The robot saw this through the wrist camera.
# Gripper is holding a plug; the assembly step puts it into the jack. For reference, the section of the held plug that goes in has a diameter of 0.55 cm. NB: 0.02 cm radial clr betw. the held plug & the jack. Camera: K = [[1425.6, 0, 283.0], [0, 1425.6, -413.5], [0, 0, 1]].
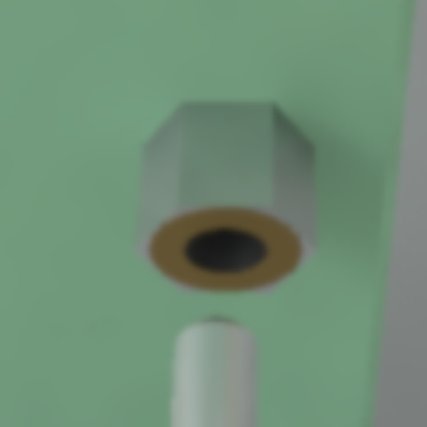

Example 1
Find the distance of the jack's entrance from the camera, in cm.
11.1 cm

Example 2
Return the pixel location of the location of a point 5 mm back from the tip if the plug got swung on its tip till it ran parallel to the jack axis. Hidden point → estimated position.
(213, 411)

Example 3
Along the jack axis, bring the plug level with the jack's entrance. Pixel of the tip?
(219, 253)

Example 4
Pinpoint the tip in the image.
(216, 333)

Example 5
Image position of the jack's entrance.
(225, 250)

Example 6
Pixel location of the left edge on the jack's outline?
(183, 250)

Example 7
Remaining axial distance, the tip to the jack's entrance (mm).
5.6 mm

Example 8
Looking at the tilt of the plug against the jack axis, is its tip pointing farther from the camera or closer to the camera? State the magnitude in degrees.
farther, 2.9°

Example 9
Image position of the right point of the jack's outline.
(267, 251)

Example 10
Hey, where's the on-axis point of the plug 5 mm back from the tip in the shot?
(214, 409)

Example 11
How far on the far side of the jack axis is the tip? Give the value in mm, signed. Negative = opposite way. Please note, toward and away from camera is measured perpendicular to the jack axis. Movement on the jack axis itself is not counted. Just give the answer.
0.4

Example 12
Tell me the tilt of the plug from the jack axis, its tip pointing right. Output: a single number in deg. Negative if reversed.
-0.7
